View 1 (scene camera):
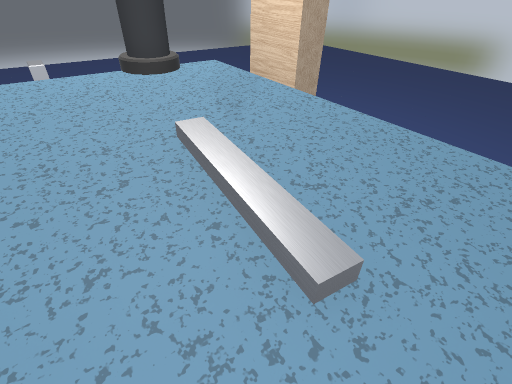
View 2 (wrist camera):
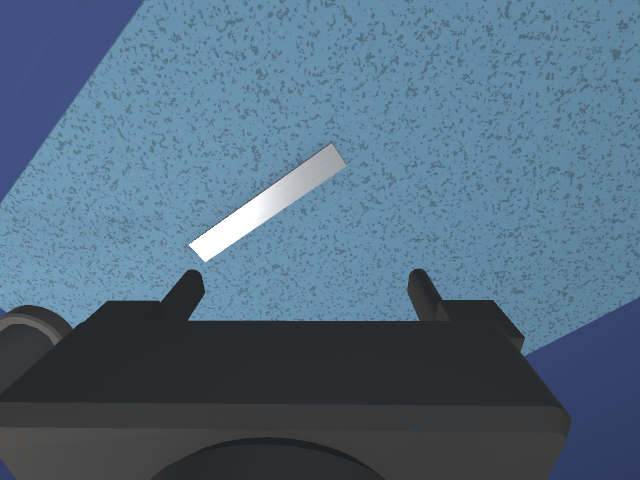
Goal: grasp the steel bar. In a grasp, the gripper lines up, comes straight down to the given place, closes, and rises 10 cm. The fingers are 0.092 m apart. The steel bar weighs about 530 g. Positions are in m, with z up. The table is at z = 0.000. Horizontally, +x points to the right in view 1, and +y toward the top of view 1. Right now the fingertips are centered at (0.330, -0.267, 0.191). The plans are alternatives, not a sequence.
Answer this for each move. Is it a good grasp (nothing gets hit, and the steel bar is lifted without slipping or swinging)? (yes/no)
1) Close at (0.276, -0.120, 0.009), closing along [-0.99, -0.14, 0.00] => no
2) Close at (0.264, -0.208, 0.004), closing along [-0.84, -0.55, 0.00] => no
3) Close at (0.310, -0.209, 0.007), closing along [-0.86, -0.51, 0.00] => yes
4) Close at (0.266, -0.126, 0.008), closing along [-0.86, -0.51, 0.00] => no
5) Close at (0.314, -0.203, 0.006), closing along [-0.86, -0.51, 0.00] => yes
